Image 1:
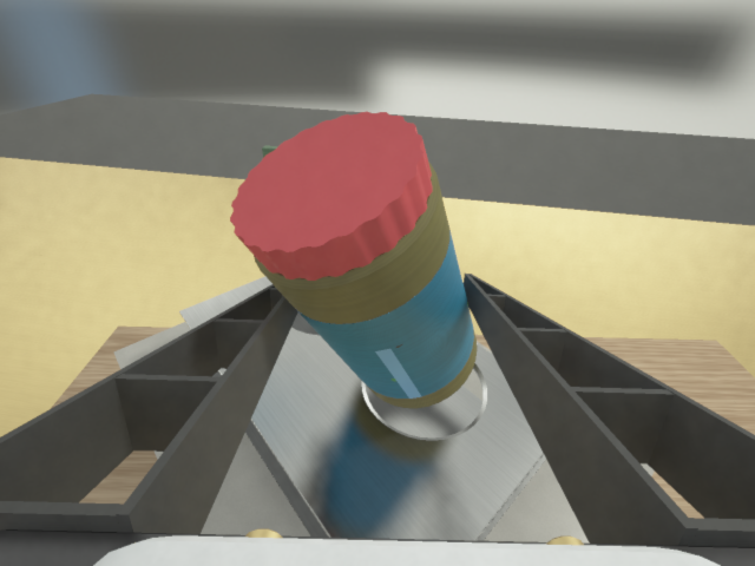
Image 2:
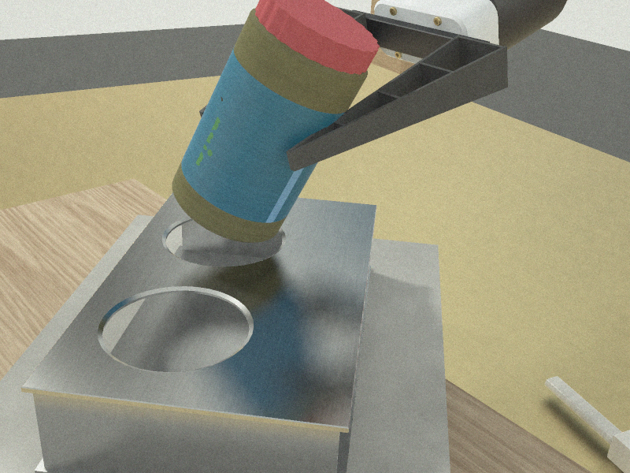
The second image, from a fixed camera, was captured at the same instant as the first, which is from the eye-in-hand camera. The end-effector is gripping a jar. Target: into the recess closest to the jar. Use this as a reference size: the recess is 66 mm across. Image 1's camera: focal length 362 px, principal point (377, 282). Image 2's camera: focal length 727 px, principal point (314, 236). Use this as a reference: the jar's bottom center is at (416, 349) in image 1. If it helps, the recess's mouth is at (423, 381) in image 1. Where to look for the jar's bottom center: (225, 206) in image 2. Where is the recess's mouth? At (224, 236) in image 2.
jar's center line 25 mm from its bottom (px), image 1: (403, 326)
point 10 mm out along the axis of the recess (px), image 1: (425, 369)
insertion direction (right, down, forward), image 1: [-0.03, 0.80, 0.60]
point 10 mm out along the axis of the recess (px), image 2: (224, 220)
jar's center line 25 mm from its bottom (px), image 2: (244, 170)
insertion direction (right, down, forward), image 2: [-0.05, 0.89, 0.45]
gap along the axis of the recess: 22.1 mm
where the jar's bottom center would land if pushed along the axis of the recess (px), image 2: (225, 242)
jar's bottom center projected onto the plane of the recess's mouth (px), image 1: (412, 376)
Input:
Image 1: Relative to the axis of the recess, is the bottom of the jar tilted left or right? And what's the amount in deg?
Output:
16.5° right
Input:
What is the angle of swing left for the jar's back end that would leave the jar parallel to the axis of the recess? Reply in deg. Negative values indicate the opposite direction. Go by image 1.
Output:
-16.5
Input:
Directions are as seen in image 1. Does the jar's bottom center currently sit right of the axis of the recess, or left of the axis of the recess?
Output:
left
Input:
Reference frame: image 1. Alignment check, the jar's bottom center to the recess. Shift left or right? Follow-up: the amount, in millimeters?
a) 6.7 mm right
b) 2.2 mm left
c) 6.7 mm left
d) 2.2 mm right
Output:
a
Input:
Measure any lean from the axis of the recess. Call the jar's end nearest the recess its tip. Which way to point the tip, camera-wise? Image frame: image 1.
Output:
Toward the camera.
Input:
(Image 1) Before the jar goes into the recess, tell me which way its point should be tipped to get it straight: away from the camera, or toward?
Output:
Toward
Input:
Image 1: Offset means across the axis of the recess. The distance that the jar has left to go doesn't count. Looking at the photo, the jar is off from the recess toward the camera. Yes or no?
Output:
No
